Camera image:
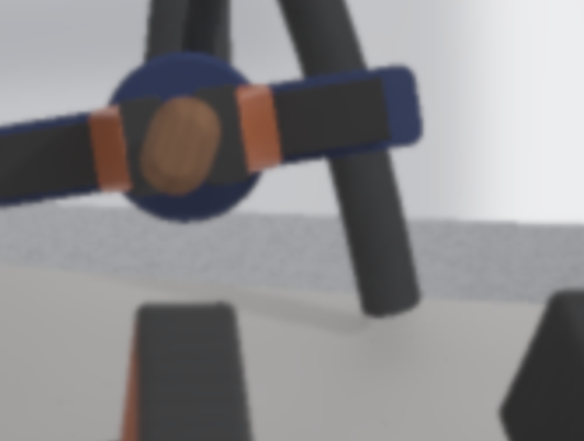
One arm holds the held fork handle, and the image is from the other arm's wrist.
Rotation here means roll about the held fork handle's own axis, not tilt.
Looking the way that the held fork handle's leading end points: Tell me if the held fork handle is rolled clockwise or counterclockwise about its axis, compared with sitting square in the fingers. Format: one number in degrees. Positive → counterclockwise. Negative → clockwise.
27

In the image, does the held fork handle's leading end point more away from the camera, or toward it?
Toward
